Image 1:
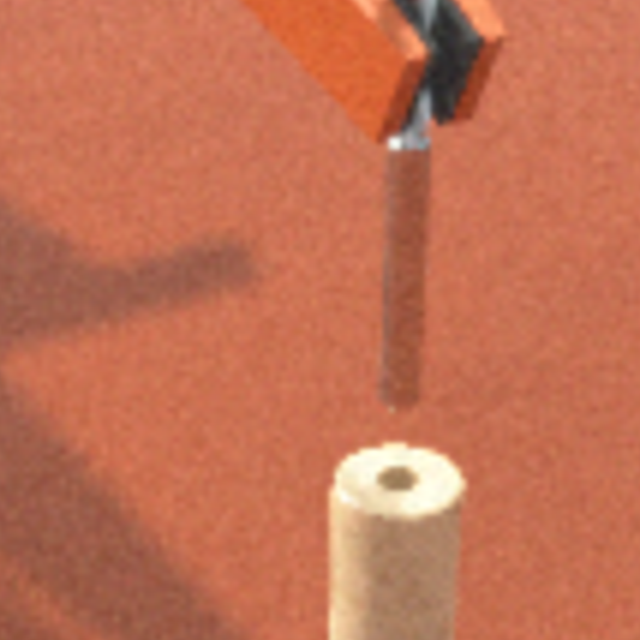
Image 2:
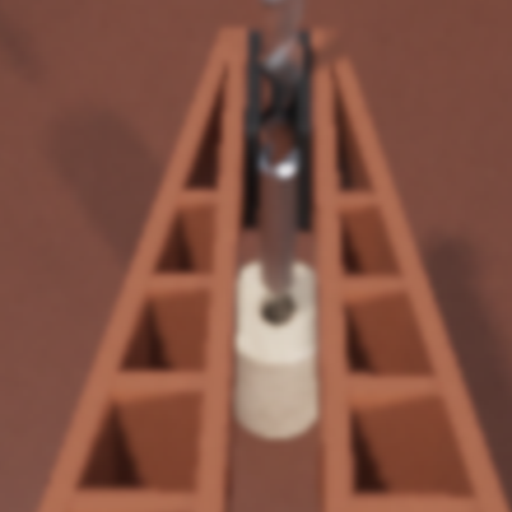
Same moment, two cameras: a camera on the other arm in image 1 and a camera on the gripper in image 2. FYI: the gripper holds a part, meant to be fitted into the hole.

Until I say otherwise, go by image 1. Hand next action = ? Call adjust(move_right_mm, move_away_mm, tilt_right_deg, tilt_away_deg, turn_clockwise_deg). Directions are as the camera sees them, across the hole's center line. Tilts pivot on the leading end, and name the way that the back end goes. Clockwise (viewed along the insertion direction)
adjust(0.2, -0.2, 0, 0, 0)

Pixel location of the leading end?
[400, 401]

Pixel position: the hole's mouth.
[398, 478]

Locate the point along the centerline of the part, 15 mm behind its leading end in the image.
[405, 266]

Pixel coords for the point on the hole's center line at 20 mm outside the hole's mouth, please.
[405, 302]

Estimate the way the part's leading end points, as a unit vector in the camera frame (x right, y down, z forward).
[-0.03, 0.85, 0.53]

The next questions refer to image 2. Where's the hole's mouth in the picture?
[277, 308]

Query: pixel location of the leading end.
[277, 278]

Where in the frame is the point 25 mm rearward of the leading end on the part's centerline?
[278, 171]

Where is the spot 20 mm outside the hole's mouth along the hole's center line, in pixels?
[277, 231]

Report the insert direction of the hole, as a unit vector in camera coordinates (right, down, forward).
[0.01, 0.60, 0.80]

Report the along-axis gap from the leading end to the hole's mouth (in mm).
9

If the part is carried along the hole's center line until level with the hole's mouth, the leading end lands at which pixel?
[277, 310]

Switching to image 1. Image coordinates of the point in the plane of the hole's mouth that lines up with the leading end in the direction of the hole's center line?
[397, 477]
